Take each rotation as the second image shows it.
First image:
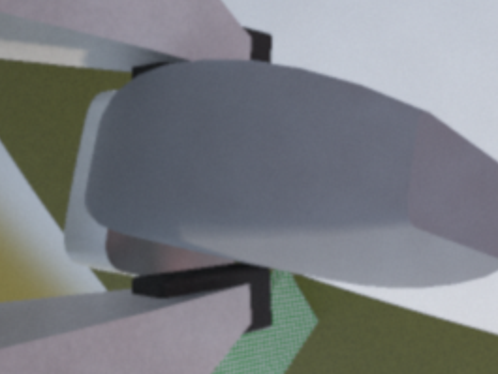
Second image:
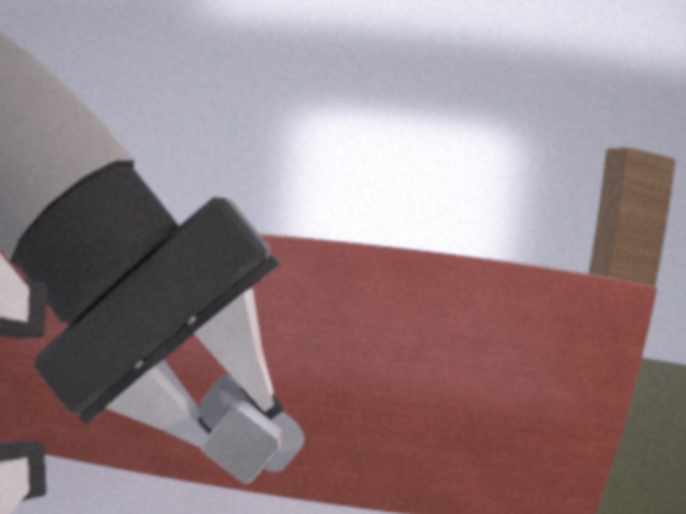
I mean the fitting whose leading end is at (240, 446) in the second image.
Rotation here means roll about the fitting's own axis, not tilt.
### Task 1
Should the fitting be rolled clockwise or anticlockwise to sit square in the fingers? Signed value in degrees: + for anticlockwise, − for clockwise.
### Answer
-14
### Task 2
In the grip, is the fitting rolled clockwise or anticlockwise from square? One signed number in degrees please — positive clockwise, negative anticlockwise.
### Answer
-14
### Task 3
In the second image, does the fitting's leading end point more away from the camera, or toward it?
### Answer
toward
